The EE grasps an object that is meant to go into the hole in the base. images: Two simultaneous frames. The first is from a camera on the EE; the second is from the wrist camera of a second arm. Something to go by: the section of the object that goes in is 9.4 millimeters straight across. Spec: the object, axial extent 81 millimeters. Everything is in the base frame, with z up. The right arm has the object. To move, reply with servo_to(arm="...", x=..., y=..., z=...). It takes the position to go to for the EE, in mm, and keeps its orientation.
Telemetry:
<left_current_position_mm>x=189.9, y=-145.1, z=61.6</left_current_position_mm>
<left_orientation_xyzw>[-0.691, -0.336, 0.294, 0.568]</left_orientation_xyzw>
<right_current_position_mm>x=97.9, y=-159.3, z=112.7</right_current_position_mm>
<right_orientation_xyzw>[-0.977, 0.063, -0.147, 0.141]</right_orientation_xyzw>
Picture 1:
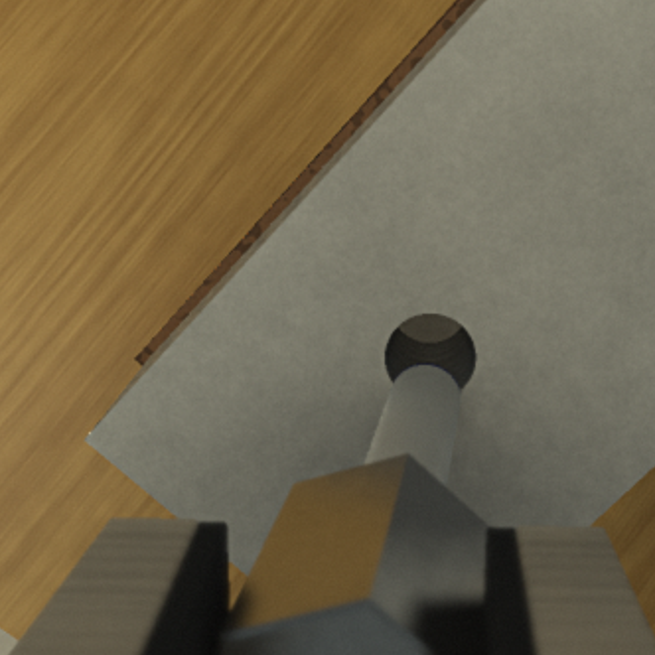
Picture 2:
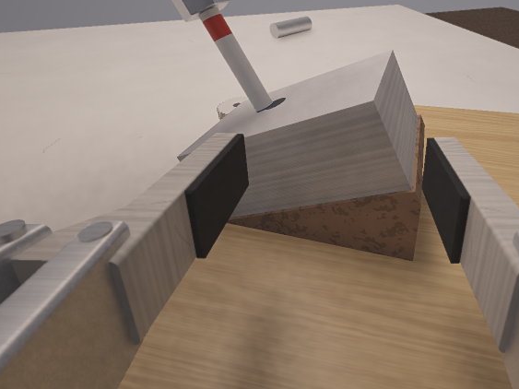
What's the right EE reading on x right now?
97.9 mm
